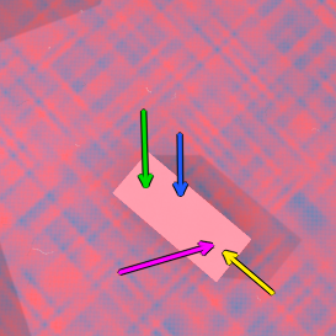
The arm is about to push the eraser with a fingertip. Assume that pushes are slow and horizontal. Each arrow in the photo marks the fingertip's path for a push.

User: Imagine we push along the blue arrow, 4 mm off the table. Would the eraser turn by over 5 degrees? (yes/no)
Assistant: yes
